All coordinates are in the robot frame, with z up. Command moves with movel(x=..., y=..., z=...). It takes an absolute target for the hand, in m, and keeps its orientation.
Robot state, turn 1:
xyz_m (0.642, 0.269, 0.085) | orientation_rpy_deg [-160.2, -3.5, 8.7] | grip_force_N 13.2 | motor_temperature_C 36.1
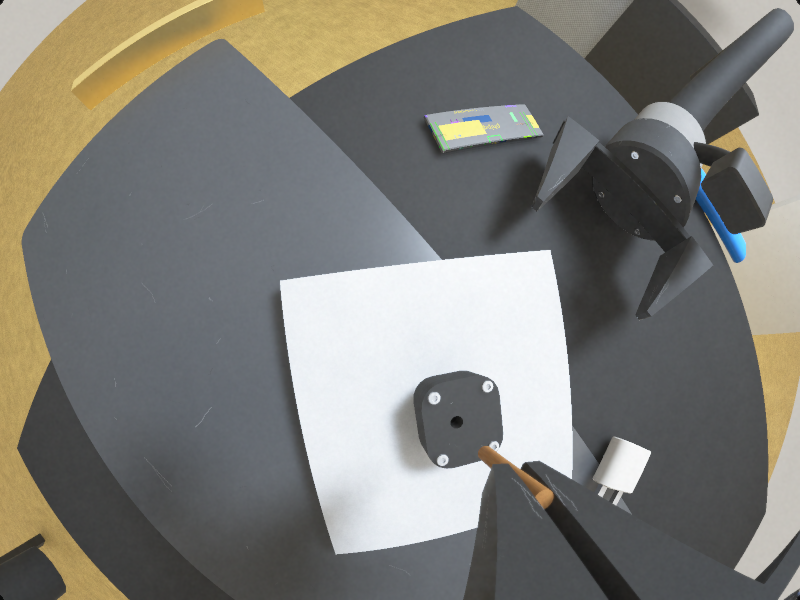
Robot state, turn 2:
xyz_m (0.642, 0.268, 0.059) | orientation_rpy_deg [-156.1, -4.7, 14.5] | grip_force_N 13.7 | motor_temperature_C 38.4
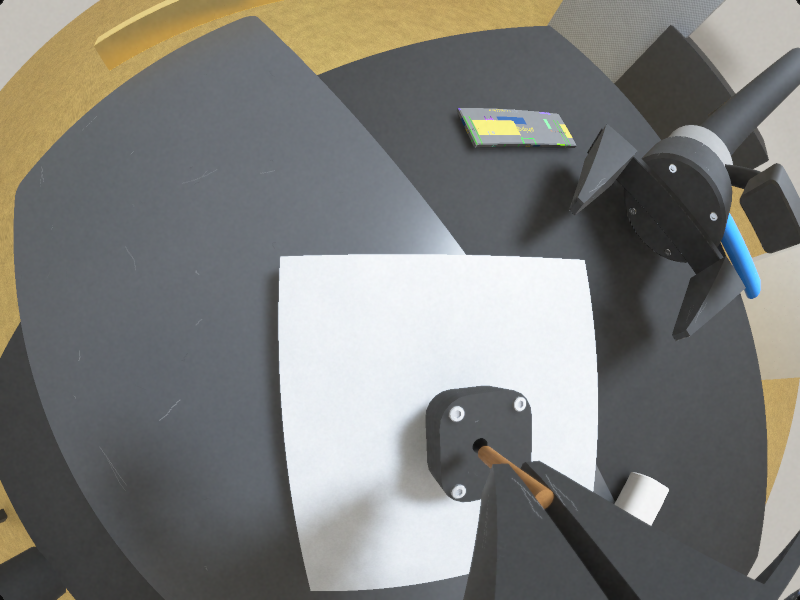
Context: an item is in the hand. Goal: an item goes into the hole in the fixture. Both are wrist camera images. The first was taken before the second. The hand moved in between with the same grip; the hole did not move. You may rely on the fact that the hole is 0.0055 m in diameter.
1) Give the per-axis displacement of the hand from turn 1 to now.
(0.000, -0.001, -0.026)
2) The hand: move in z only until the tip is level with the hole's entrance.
movel(x=0.642, y=0.268, z=0.050)
